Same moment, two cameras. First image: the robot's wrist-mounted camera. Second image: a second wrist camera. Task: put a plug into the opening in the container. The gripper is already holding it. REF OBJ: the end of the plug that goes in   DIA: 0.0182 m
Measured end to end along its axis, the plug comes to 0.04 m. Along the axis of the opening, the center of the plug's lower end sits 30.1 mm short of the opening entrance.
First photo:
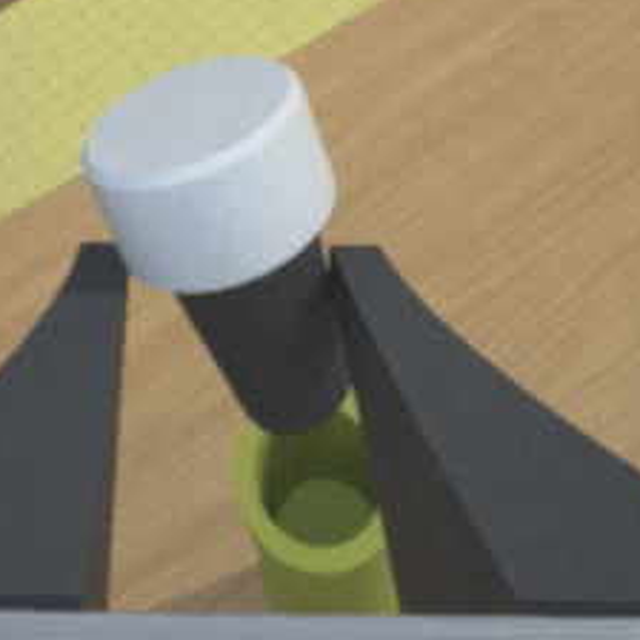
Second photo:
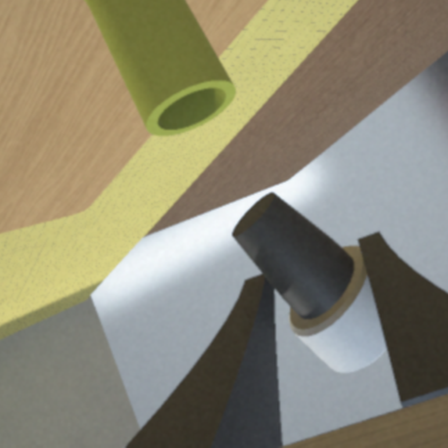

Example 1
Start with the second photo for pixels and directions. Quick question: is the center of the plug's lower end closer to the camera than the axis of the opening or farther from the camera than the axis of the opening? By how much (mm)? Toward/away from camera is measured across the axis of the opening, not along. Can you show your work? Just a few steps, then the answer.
The second photo: tip at (253, 213), opening at (193, 109)
The first photo: tip at (295, 385), opening at (316, 471)
Let g be the gap along the axis, d the offset away from the second photo's camera, and s the offset to the right in the second photo
s ≈ 1.2 mm
In the second photo it looks 27.8 mm out along the axis: 0.91 g + 0.41 d = 27.8
In the first photo it looks 9.1 mm out along the axis: 0.26 g + 0.92 d + 0.3 s = 9.1
Solving: g = 30.1 mm, d = 1.0 mm
Final answer: 1.0 mm farther
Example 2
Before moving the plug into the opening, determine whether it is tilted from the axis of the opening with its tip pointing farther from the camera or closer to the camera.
Closer
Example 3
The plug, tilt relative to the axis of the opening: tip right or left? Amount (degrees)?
17° left
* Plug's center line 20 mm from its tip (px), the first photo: (243, 253)
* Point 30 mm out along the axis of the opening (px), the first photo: (303, 395)
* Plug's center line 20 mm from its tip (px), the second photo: (310, 270)
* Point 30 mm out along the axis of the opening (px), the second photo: (248, 215)
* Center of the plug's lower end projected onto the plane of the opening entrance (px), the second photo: (198, 109)
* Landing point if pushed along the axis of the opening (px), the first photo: (309, 462)
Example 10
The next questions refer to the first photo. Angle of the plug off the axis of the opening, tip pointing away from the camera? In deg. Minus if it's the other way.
-26
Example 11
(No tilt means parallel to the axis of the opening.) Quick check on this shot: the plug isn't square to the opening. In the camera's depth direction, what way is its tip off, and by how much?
Toward the camera, 26°
